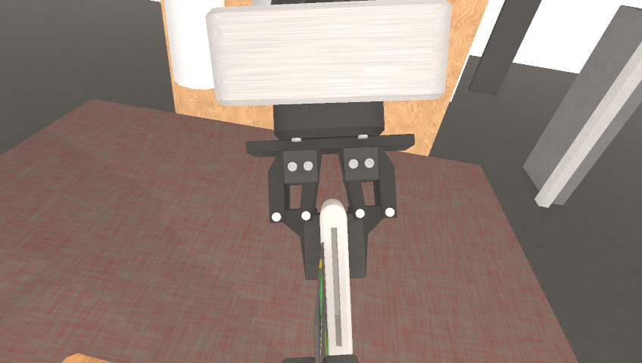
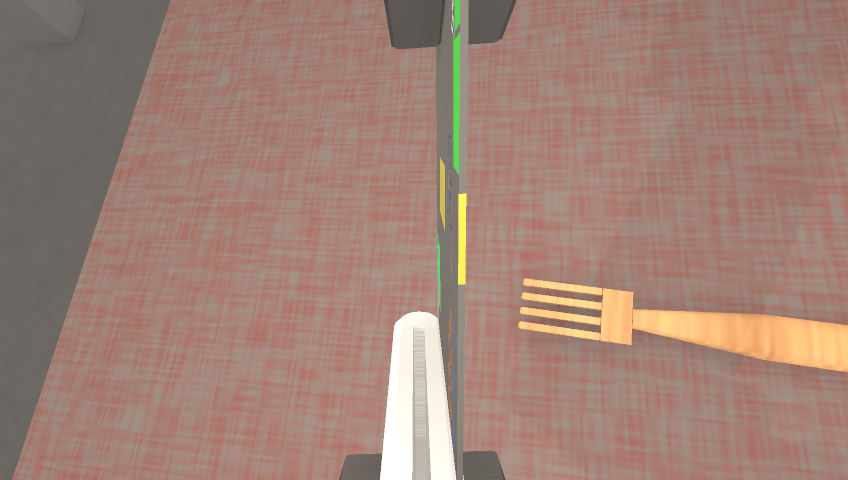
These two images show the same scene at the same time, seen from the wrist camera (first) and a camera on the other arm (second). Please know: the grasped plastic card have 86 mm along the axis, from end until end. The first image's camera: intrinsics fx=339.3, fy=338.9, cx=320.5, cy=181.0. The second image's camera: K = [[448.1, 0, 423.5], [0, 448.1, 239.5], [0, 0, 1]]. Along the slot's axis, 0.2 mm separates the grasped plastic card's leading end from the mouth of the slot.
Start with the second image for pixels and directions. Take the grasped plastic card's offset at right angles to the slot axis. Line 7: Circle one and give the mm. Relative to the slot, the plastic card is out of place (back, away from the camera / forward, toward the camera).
Back, away from the camera, 6 mm
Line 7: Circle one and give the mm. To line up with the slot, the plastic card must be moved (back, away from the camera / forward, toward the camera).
Forward, toward the camera, 6 mm
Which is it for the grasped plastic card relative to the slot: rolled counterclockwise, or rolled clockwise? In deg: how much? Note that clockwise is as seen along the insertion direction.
0°
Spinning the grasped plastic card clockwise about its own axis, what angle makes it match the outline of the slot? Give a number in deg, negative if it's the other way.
0
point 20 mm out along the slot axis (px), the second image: [418, 298]
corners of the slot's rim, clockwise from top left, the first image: [330, 227], [336, 227], [342, 346], [336, 346]
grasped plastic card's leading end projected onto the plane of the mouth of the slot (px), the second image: [446, 376]
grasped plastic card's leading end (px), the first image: [325, 299]
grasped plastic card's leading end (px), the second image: [446, 376]
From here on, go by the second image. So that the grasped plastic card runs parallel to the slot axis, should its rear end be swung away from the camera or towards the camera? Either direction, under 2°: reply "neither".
neither
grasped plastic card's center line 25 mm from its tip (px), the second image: [446, 259]
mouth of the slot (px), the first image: [336, 287]
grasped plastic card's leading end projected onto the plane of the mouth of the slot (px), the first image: [325, 299]
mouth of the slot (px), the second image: [420, 394]
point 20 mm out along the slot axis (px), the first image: [337, 303]
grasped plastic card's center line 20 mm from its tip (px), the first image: [324, 318]
